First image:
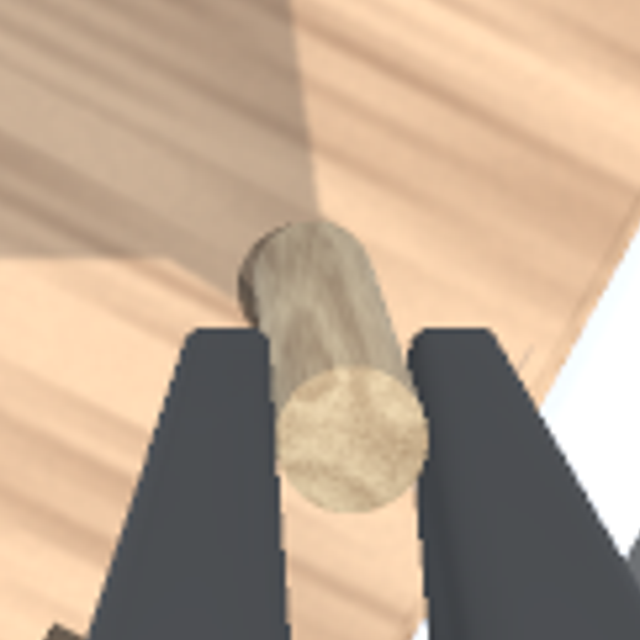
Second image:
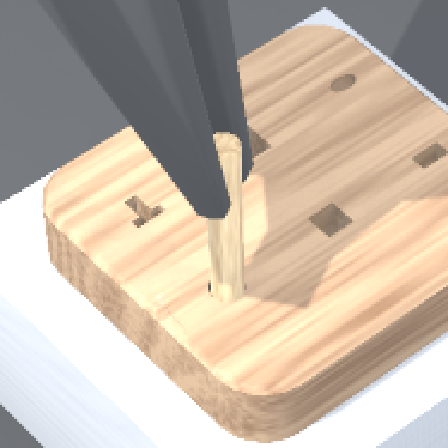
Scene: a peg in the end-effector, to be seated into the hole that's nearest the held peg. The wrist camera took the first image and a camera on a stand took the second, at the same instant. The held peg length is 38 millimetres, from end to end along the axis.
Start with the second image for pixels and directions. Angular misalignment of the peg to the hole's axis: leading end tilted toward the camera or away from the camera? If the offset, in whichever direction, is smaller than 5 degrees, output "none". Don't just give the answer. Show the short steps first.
Leading end at (227, 289)
30 mm back along its center line: (223, 177)
If it were straight, that would be at (223, 177)
The difference has a component of 0.0 px toward the camera
At about 4.24 px/mm, that's 0.0 / 4.24 = 0.0 mm
Its tail end leans asin(0.0 / 30) = 0° that way
Answer: none
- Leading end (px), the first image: (313, 280)
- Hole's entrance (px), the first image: (302, 288)
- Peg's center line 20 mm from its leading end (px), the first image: (331, 356)
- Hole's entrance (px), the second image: (226, 287)
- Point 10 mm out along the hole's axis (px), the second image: (225, 251)
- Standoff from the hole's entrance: 0.2 mm
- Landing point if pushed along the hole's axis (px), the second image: (227, 290)
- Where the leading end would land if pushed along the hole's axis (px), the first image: (313, 280)
